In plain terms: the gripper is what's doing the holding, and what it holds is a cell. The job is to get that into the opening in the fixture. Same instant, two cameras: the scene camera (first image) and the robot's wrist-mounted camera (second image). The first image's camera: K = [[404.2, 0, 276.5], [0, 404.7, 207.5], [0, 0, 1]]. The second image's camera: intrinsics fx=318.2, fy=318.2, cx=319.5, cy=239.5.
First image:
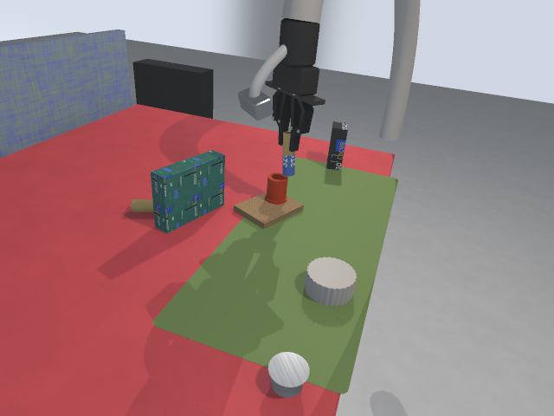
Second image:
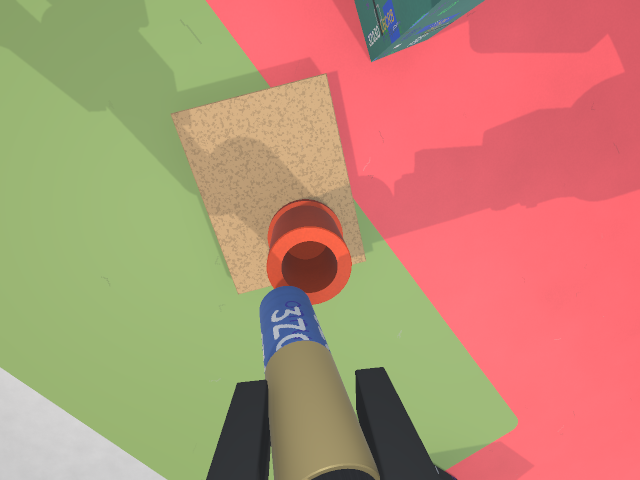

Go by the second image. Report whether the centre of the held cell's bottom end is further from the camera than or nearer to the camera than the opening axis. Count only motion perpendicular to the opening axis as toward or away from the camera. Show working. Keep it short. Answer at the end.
The second image: tip at (285, 308), opening at (309, 267)
The first image: tip at (288, 174), opening at (277, 176)
Let g be the gap along the axis, d the offset away from the second image's camera, and s the offset to the right in the second image
s ≈ -9.2 mm
In the second image it looks 13.2 mm out along the axis: 0.4 g + 0.91 d + 0.09 s = 13.2
In the first image it looks 5.3 mm out along the axis: 0.9 g + 0.25 d + 0.35 s = 5.3
Solving: g = 5.9 mm, d = 12.8 mm
So: further
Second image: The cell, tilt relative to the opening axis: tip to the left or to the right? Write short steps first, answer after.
Tip at (285, 308)
50 mm back along its center line: (314, 429)
If it were straight, that would be at (281, 435)
The difference has a component of 33.8 px to the right
At about 4.85 px/mm, that's 33.8 / 4.85 = 7.0 mm
Its back end leans asin(7.0 / 50) = 8° that way, so its tip points to the left
So: left
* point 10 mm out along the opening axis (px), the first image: (278, 170)
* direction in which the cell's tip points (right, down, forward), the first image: [0.00, 0.92, 0.40]
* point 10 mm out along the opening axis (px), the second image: (311, 279)
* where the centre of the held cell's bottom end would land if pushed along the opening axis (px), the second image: (285, 300)
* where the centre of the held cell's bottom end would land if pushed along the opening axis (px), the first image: (288, 177)
